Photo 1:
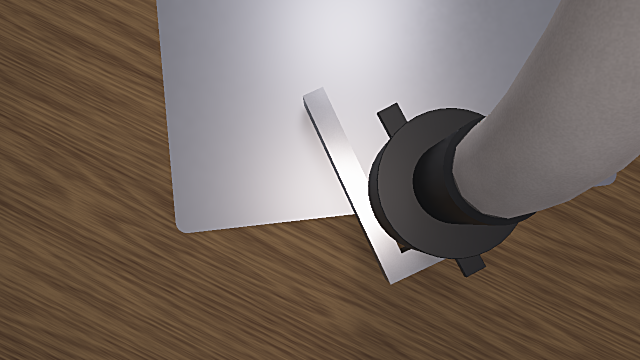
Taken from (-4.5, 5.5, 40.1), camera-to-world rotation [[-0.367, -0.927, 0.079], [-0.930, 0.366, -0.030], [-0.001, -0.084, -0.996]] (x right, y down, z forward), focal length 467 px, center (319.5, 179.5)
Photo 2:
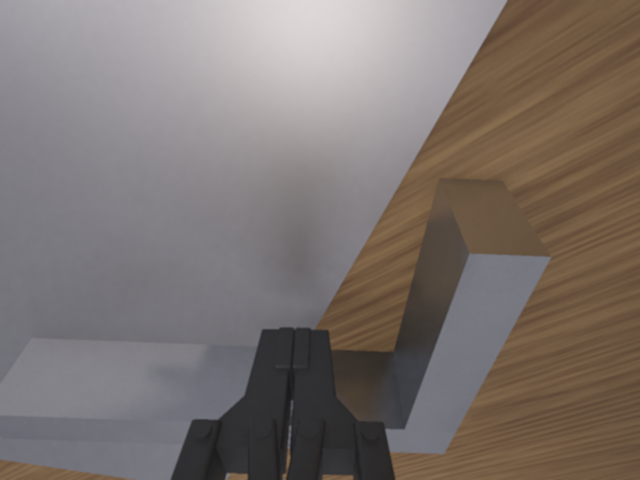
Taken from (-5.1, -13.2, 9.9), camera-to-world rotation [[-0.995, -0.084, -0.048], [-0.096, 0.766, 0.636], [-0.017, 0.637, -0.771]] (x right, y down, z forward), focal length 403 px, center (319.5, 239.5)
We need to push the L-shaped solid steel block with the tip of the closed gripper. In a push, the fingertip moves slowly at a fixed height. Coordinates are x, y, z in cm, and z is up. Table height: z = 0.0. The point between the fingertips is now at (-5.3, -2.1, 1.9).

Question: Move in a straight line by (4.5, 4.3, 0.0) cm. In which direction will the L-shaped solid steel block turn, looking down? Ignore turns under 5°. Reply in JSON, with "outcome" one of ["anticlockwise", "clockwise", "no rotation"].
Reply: {"outcome": "anticlockwise"}

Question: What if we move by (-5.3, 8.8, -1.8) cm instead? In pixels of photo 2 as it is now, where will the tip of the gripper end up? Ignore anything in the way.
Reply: (392, 427)
